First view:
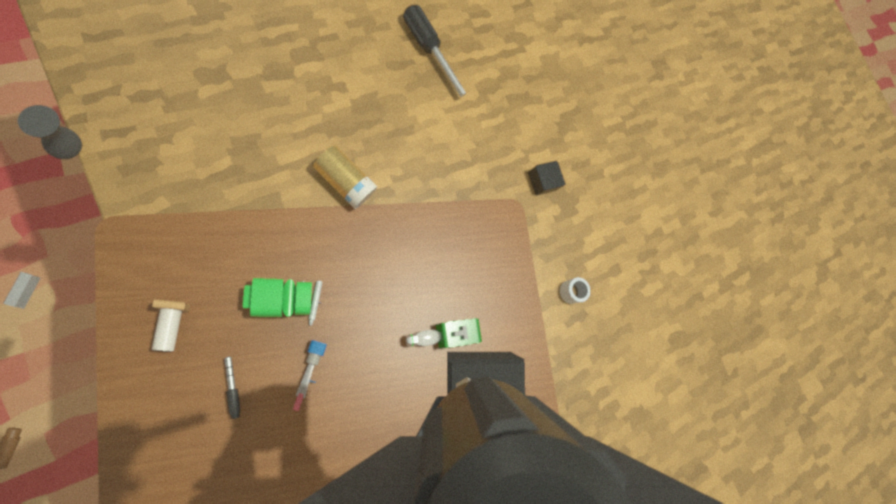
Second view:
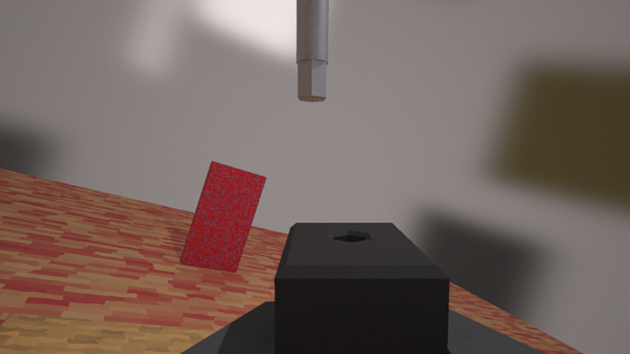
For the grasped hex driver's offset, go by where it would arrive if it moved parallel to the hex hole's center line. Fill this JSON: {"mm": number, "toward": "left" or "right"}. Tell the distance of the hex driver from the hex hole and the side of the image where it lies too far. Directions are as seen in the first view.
{"mm": 10, "toward": "left"}

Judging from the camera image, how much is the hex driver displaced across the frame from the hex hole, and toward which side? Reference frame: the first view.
10 mm toward the left

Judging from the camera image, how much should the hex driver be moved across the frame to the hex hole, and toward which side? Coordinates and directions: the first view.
10 mm toward the right

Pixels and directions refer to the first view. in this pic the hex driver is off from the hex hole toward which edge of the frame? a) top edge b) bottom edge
a
